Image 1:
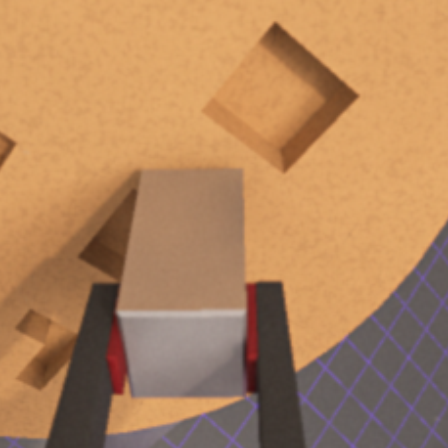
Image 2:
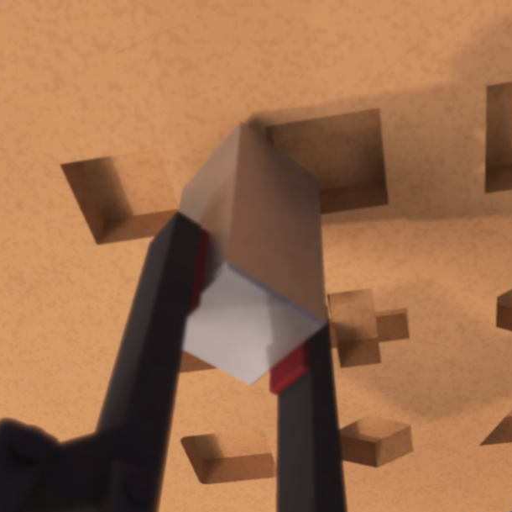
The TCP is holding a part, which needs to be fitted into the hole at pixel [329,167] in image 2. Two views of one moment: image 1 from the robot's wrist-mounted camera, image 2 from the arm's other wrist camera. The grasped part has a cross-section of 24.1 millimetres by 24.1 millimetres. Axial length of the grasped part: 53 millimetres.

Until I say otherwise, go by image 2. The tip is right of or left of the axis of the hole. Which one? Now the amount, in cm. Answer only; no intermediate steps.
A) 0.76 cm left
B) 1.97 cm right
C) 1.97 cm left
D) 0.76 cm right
C
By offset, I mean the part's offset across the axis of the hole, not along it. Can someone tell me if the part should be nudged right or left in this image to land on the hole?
It should be nudged right.
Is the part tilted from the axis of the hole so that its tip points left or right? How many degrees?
0°
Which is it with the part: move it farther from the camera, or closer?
Move it closer to the camera, 2.3 mm.
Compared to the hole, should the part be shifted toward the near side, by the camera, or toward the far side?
Toward the near side, 2.3 mm.
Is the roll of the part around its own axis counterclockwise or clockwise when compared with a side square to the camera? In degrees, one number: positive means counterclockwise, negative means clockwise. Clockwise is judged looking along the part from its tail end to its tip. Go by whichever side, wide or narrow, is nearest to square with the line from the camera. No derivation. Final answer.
-34
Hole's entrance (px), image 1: (147, 251)
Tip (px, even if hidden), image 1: (195, 210)
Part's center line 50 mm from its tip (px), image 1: (185, 349)
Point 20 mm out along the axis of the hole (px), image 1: (140, 299)
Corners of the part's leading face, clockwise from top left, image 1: (146, 170), (240, 169), (240, 246), (154, 247)
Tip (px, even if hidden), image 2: (250, 182)
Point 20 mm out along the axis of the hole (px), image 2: (333, 214)
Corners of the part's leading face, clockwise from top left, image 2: (241, 123), (314, 177), (257, 233), (186, 187)
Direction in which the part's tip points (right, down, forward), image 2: [0.00, -0.69, 0.72]
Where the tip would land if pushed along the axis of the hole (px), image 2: (250, 175)
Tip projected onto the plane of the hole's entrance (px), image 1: (195, 204)
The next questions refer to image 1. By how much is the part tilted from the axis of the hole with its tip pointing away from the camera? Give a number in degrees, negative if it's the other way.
0
